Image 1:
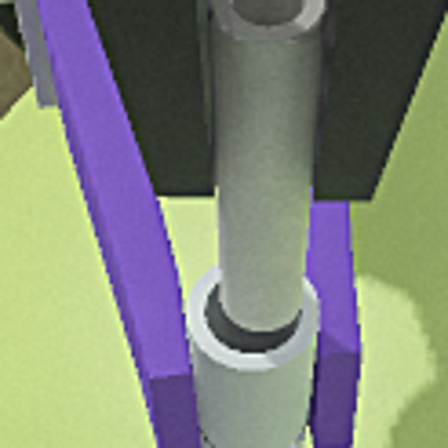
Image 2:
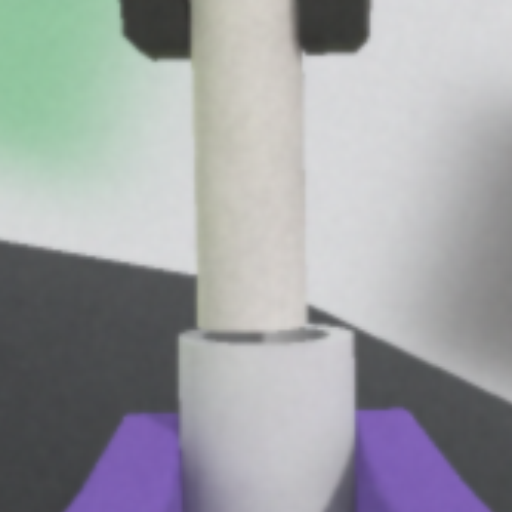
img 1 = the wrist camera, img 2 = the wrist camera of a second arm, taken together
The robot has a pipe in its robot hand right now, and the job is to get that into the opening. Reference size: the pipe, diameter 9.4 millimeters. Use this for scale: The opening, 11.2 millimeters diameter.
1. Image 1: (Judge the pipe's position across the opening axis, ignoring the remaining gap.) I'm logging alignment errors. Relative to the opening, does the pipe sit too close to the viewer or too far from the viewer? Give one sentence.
It sits too far from the viewer.
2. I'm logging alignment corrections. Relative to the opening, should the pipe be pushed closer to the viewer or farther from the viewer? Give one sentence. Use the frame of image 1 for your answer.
It should be pushed closer to the viewer.
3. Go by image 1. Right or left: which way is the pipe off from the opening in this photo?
It's off to the right.
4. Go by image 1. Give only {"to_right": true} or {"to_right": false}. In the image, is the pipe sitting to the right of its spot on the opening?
{"to_right": true}
